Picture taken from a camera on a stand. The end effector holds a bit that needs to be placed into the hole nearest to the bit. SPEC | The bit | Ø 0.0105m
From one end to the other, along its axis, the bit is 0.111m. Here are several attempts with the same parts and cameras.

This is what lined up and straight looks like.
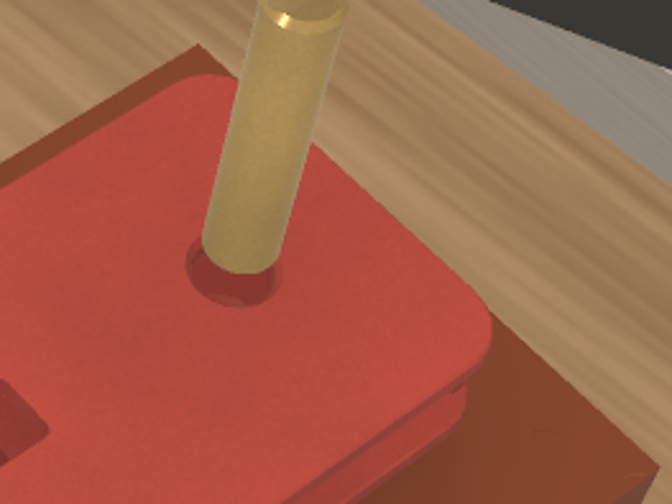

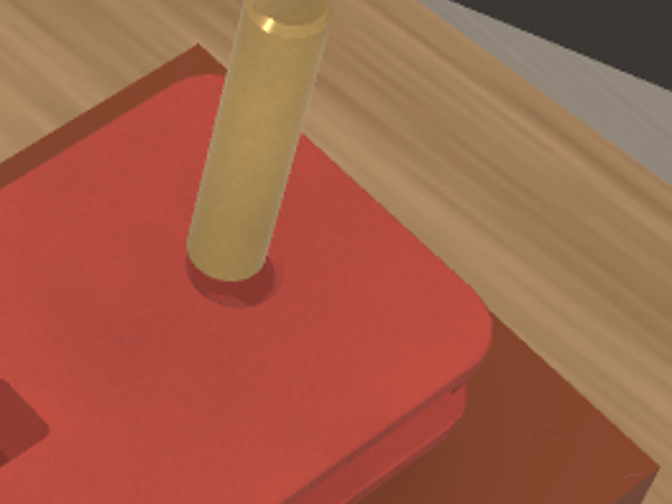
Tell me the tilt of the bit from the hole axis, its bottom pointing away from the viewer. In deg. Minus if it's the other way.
0
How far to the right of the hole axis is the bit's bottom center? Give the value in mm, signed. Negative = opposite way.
-2
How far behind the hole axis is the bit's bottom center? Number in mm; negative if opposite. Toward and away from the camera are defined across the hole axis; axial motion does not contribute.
-4
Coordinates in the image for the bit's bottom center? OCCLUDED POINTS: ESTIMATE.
[225, 253]
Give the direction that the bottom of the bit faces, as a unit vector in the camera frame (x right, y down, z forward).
[-0.06, 0.61, 0.79]

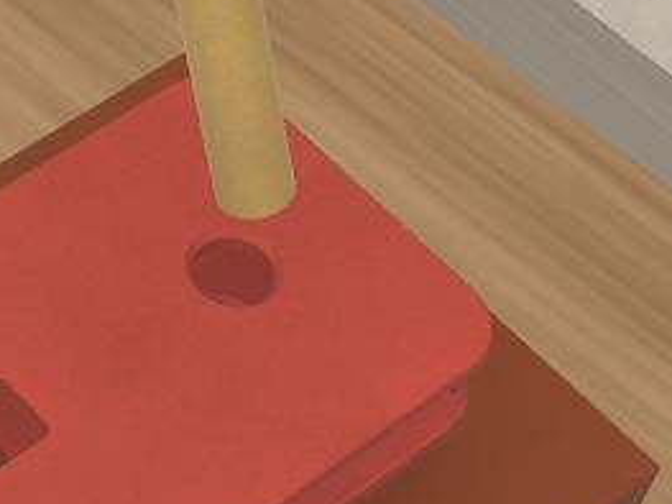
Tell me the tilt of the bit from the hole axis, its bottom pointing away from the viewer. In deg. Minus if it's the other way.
-7
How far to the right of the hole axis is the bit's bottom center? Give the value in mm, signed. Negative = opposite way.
0
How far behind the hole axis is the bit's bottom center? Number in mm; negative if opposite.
2
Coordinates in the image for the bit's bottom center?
[256, 197]
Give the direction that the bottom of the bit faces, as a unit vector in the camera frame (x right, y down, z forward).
[0.23, 0.74, 0.63]

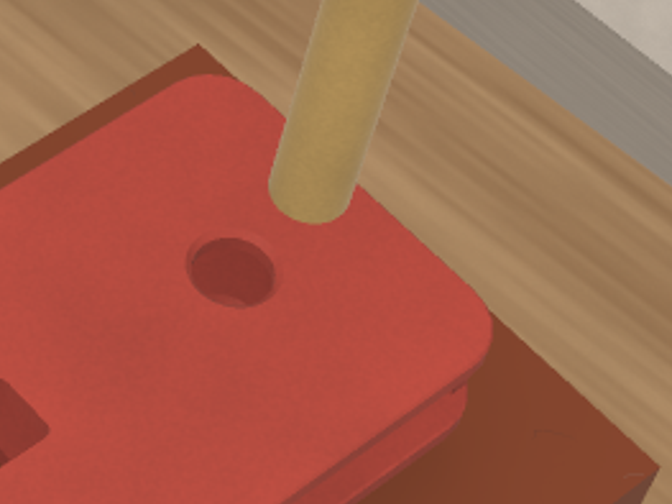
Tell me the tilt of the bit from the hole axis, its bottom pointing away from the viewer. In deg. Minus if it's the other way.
3
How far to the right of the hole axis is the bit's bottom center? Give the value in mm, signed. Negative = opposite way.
7
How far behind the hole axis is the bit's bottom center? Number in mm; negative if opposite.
-4
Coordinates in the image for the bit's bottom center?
[308, 193]
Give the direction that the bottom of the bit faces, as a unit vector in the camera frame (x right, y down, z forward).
[-0.06, 0.57, 0.82]

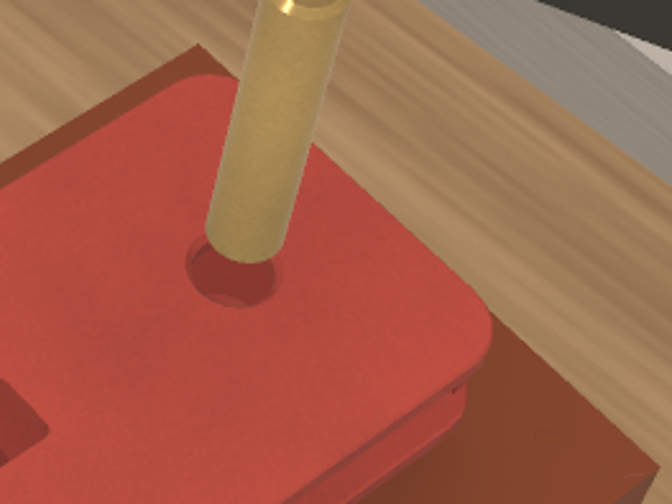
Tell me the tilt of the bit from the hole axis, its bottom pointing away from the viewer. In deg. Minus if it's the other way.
0
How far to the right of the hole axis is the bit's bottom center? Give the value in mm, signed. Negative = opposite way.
0
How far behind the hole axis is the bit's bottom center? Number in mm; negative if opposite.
0
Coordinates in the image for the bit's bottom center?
[243, 235]
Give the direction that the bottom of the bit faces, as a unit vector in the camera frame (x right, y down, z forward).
[-0.05, 0.61, 0.79]

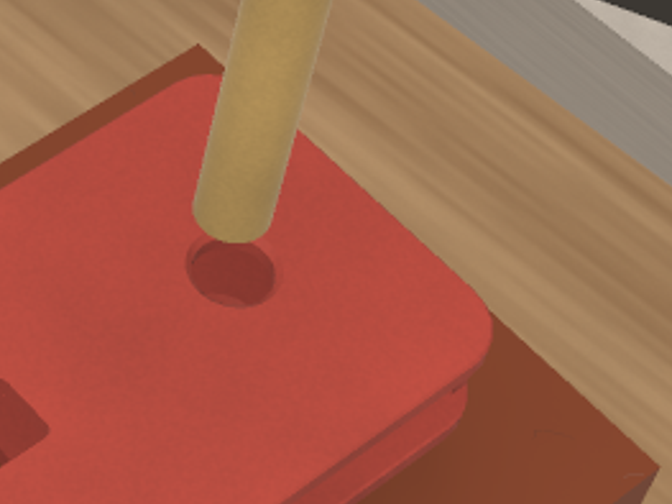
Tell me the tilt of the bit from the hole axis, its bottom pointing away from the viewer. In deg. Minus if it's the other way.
0
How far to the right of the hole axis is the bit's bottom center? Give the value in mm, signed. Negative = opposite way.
-2
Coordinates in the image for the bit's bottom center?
[231, 216]
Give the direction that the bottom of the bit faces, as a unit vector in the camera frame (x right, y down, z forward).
[-0.06, 0.61, 0.79]

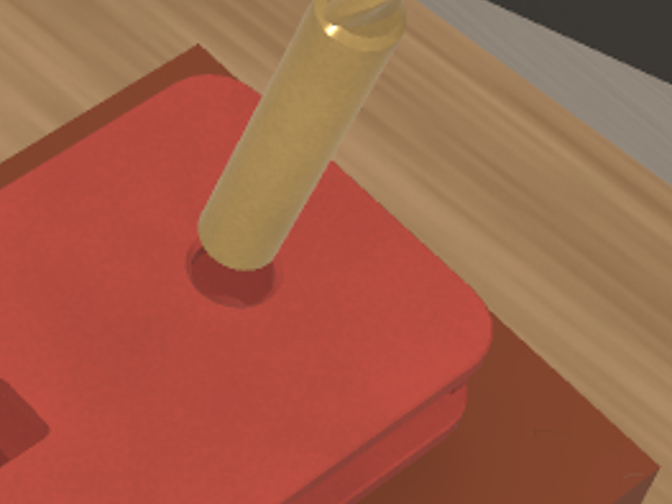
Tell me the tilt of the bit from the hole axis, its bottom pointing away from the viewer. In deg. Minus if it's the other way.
4
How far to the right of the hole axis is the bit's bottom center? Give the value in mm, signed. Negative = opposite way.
-1
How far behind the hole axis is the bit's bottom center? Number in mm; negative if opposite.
-14
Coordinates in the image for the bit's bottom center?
[236, 238]
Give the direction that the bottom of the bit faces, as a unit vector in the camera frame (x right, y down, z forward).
[-0.17, 0.52, 0.84]

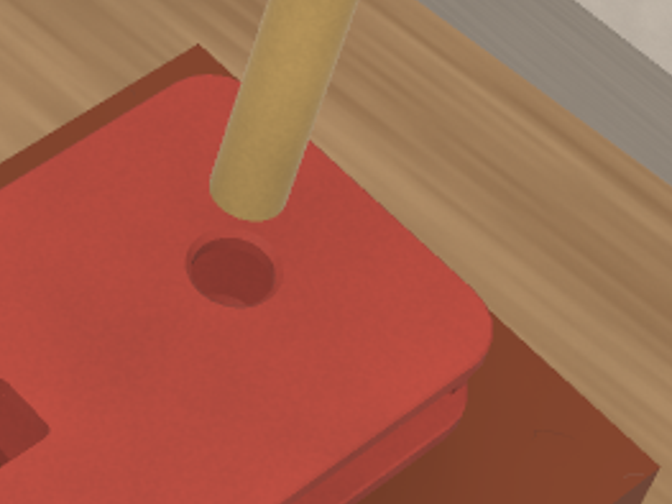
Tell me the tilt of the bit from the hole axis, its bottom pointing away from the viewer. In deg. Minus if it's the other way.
-6
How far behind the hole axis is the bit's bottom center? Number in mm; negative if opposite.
5
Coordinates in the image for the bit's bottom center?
[246, 196]
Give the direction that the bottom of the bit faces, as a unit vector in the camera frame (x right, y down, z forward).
[-0.13, 0.67, 0.73]
